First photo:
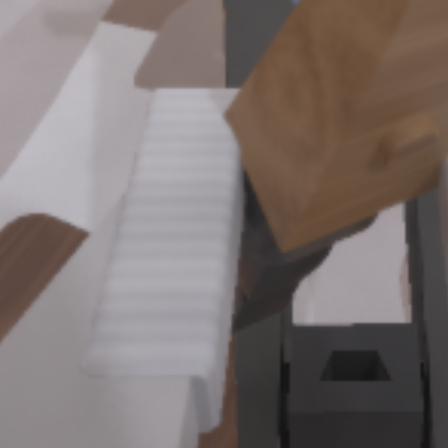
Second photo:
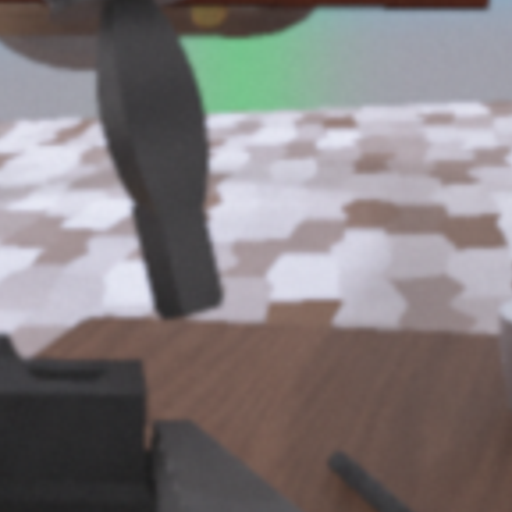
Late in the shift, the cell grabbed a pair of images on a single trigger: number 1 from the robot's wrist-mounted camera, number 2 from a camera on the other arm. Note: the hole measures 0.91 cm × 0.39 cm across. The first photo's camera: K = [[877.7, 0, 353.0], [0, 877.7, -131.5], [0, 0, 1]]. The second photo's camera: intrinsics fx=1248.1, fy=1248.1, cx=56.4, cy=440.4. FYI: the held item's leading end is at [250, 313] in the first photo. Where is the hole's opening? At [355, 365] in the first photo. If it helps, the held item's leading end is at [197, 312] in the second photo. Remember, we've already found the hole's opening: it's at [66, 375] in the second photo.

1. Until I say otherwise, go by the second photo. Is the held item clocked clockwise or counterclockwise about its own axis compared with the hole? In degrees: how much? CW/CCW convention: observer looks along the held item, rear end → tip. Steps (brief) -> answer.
Across its tip, its midline runs from [170, 320] to [222, 305]
Matched to the hole, that would run from [166, 320] to [228, 305]
So it's rolled about 29° counterclockwise
Answer: 29° counterclockwise

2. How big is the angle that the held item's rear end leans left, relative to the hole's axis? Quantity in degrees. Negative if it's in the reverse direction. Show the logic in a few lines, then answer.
Tip at [197, 312]
20 mm back along its center line: [151, 114]
If it were straight, that would be at [209, 108]
The difference has a component of 55.4 px left
At about 10.43 px/mm, that's 55.4 / 10.43 = 5.3 mm
Its rear end leans asin(5.3 / 20) = 15° that way, so its tip points right
Answer: 15

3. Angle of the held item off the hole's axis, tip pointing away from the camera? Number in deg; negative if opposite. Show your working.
If it were straight, the held item would be seen about 74° from end-on
It's seen about 86° from end-on
Its rear end leans 86 - 74 = 12° farther from the camera, so its tip points closer to the camera
Answer: -12

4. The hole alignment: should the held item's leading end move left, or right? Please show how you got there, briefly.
Tip at [197, 312], hole at [66, 375]
Gap along the axis ≈ 7.6 mm
Pushed straight in, it lands at [192, 384]
Its miss has a component of 126.6 px right
Scale that way ≈ 9.68 px/mm
Offset = 126.6 / 9.68 = 13.1 mm
Answer: left

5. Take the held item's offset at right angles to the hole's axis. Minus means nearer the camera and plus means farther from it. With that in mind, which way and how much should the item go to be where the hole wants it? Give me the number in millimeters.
+1.5 mm

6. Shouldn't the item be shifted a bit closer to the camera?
No
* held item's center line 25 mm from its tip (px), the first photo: [294, 227]
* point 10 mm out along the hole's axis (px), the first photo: [355, 317]
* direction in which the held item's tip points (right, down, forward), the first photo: [-0.26, 0.70, 0.67]
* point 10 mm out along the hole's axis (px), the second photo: [68, 281]
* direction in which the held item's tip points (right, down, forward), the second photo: [0.24, 0.96, 0.14]
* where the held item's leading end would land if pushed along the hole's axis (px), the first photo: [253, 349]
